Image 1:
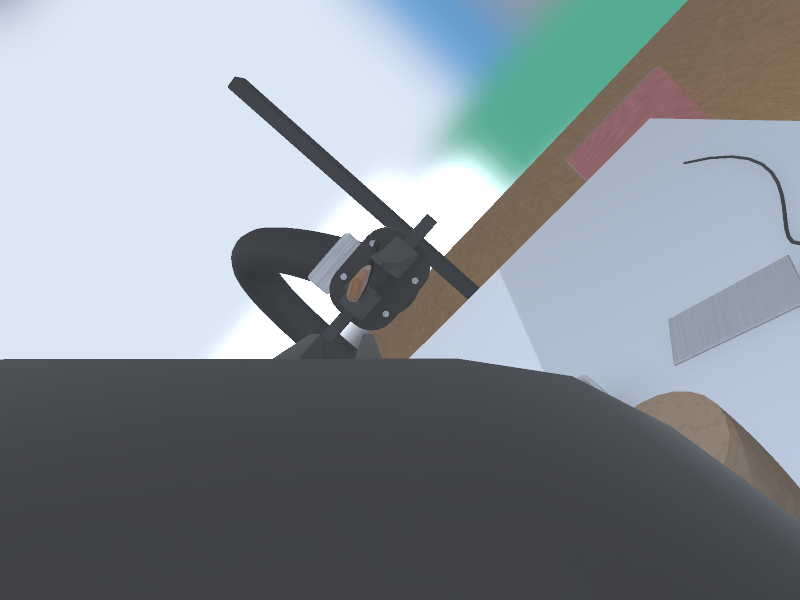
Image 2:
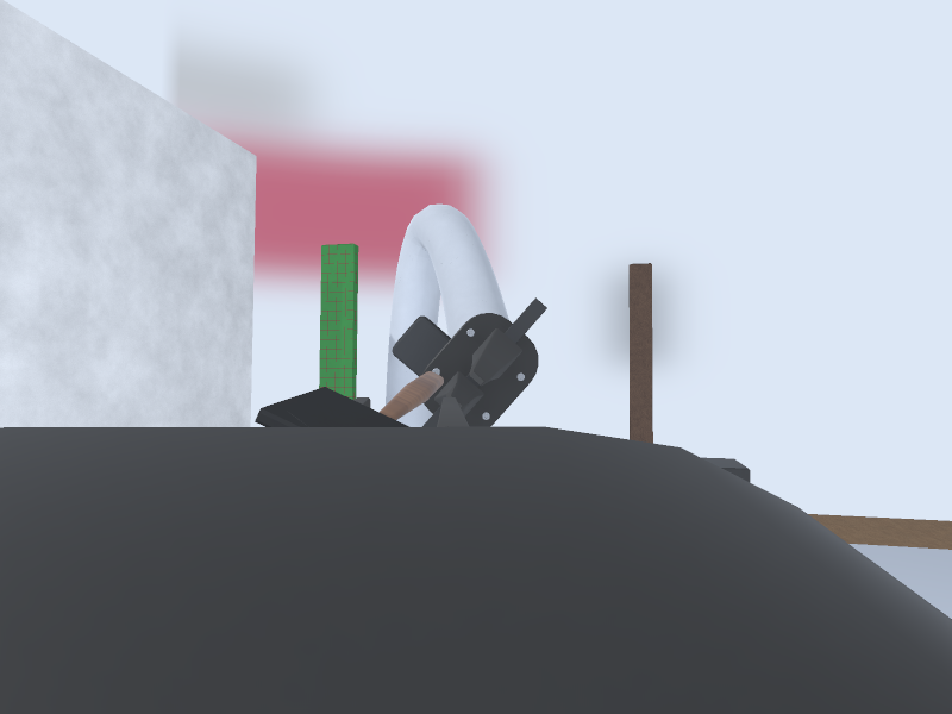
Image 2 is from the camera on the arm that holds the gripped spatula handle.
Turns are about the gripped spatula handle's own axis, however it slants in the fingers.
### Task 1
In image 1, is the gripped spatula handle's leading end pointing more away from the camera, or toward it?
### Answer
Toward
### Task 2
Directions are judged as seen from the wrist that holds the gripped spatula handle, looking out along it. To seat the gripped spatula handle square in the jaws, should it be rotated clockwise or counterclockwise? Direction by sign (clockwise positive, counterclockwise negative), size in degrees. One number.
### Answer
-25
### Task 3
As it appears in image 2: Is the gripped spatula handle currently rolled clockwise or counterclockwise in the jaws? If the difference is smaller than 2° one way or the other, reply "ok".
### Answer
Clockwise
